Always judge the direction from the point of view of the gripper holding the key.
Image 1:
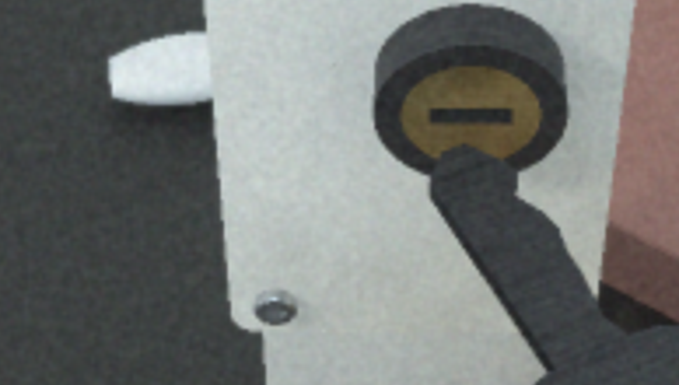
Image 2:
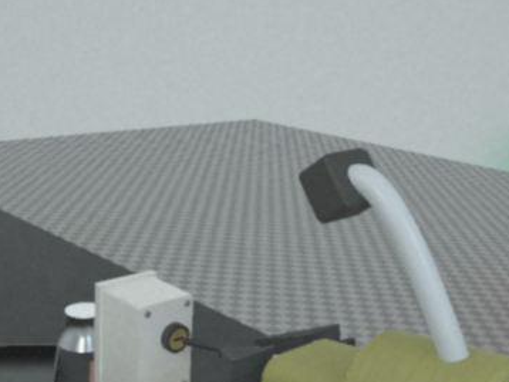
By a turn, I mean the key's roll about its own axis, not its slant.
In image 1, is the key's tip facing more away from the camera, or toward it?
Away
